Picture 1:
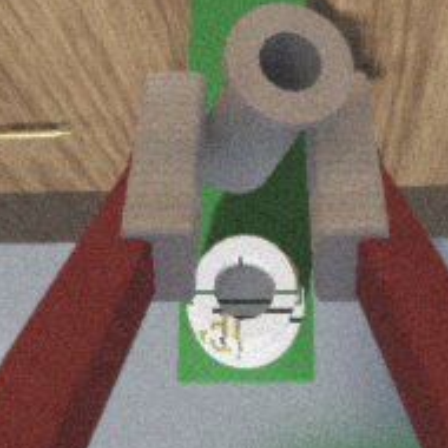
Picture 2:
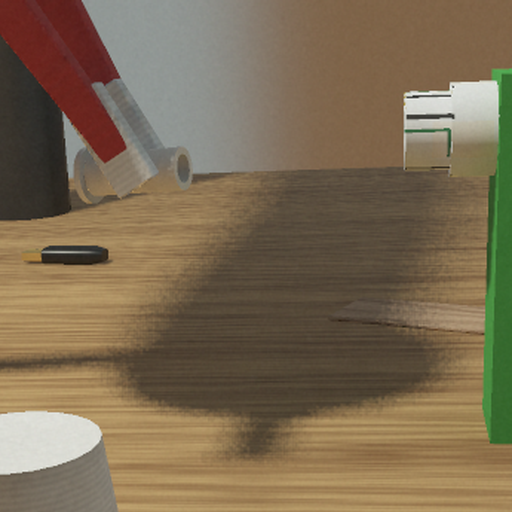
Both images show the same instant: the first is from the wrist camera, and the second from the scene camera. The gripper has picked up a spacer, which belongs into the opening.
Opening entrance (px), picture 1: x=244, y=286
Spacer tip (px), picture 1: x=234, y=153
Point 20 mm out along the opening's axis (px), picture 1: x=243, y=266
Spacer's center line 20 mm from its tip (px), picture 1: x=267, y=99
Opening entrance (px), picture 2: x=403, y=131
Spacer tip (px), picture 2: x=183, y=168
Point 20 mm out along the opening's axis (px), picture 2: x=330, y=134
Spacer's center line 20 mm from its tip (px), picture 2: x=122, y=172
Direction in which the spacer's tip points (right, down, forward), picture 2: [0.90, 0.01, -0.43]
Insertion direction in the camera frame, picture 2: [0.98, 0.01, -0.19]
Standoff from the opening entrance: 62 mm
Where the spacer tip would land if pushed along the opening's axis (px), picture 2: x=403, y=162
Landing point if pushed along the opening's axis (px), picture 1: x=241, y=245

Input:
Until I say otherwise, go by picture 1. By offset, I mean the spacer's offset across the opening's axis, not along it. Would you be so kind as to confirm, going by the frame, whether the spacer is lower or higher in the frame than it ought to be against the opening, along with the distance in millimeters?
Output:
Higher, 8 mm

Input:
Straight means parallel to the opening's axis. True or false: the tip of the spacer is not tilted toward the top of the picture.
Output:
True

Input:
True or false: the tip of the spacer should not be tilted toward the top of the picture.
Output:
False

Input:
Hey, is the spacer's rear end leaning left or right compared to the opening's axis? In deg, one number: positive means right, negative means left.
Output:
+14

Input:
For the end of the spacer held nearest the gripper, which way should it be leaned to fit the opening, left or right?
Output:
left

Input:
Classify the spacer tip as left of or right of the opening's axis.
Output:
Left

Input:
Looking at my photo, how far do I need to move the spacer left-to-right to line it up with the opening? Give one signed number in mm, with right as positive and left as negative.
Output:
+1 mm
